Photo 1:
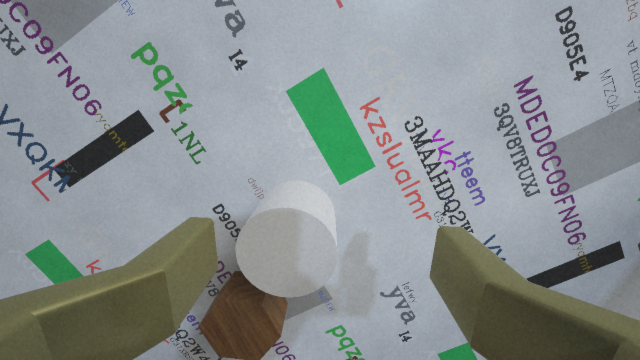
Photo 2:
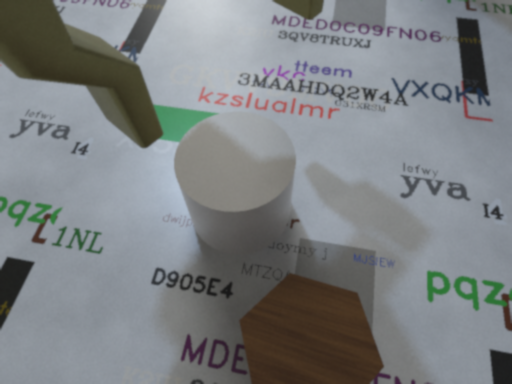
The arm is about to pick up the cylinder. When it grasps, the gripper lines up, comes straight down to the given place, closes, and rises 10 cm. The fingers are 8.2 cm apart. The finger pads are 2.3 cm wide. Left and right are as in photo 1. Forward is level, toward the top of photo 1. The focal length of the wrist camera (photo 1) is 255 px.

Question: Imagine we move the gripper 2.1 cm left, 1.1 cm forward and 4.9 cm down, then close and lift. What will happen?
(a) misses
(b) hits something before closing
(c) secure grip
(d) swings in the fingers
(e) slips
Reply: e
